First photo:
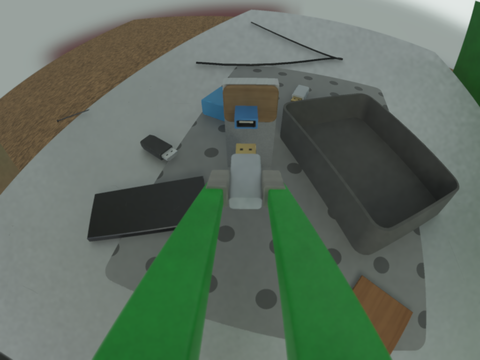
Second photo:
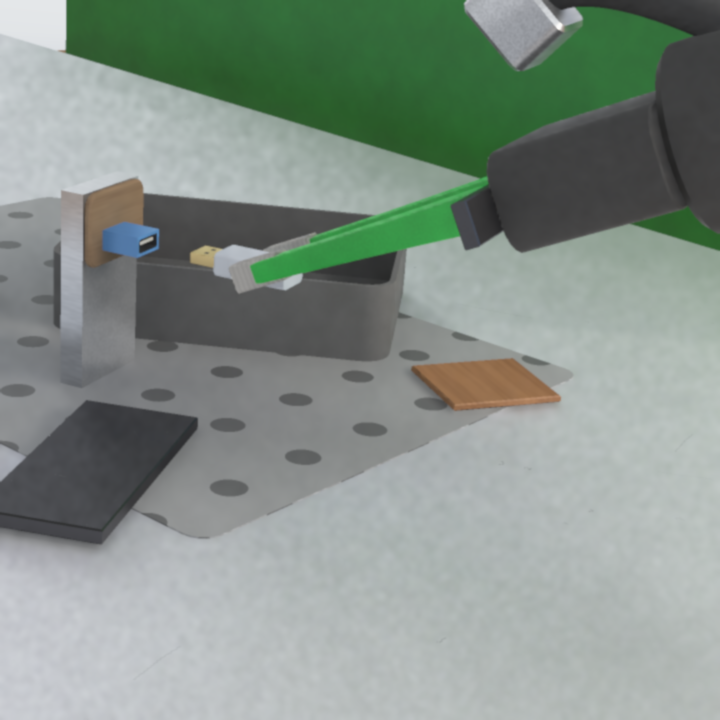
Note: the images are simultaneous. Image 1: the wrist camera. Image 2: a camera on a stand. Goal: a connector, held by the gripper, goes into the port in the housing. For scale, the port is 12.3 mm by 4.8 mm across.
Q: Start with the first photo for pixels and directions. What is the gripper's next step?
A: It's lined up and straight, so push it straight in.
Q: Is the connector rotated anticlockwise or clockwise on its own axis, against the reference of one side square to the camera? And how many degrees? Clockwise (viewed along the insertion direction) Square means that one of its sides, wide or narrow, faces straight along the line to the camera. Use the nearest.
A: 0°
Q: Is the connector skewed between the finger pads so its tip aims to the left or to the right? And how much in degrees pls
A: 0°
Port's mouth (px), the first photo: [246, 123]
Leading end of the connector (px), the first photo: [245, 146]
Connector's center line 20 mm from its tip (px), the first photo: [245, 169]
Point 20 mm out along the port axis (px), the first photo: [246, 142]
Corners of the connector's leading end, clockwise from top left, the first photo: [236, 143], [255, 143], [255, 148], [236, 148]
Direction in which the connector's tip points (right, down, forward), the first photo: [0.02, -0.75, 0.66]
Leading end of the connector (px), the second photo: [197, 254]
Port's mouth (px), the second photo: [148, 243]
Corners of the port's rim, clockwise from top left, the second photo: [140, 241], [156, 234], [156, 245], [139, 252]
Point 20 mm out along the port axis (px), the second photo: [190, 252]
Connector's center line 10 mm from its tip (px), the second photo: [219, 258]
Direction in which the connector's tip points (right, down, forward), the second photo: [-0.90, -0.21, 0.38]
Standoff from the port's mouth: 2.4 cm
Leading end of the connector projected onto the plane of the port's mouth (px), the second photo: [148, 243]
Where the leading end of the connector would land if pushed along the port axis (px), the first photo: [246, 123]
